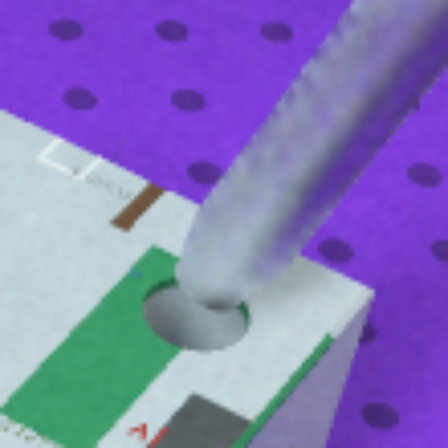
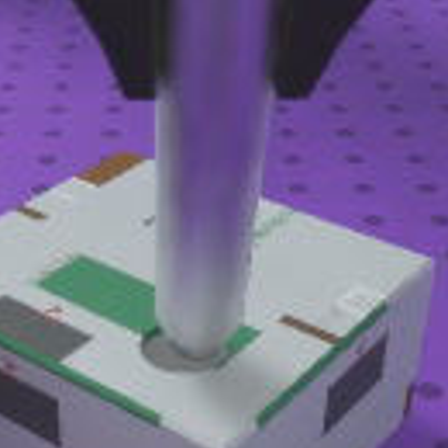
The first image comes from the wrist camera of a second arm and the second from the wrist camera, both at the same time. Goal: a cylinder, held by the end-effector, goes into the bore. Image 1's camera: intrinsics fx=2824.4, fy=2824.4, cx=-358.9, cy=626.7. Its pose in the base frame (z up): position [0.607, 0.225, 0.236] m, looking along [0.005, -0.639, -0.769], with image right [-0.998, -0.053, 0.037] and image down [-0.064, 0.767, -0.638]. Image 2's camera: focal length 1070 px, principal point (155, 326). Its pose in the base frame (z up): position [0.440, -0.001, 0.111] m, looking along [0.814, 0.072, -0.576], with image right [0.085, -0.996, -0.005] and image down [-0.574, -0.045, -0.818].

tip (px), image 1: (206, 285)
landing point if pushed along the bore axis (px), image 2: (197, 350)
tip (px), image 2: (197, 335)

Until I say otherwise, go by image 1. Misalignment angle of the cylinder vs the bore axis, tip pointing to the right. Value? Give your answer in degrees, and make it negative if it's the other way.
-20

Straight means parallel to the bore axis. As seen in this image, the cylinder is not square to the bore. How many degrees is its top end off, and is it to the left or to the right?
20 degrees, to the right
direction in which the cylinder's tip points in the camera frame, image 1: [-0.39, 0.60, 0.70]
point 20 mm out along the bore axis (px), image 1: (233, 169)
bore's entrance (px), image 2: (183, 346)
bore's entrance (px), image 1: (196, 313)

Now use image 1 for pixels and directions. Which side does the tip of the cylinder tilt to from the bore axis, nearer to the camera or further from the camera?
nearer

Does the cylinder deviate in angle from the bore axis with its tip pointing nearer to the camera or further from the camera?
nearer
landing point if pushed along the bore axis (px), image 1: (201, 301)

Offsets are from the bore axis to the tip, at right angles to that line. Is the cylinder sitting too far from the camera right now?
Yes

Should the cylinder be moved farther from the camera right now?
No
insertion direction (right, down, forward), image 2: [0.00, 0.82, 0.58]

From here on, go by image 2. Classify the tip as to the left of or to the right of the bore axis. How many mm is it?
right, 1.8 mm

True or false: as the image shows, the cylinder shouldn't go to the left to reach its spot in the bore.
False
